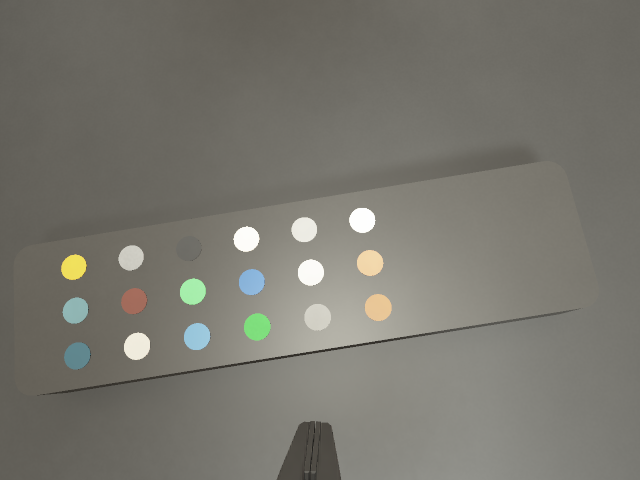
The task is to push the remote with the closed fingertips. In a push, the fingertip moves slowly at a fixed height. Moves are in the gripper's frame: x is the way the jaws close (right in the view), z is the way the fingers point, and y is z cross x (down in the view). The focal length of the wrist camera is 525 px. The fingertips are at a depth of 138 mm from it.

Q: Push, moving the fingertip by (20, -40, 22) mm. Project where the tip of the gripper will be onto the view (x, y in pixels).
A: (393, 259)

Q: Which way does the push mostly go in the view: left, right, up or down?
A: up

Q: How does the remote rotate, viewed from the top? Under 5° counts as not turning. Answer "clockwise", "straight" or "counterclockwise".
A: counterclockwise

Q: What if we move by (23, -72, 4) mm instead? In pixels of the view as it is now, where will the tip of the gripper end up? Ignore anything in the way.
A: (415, 151)
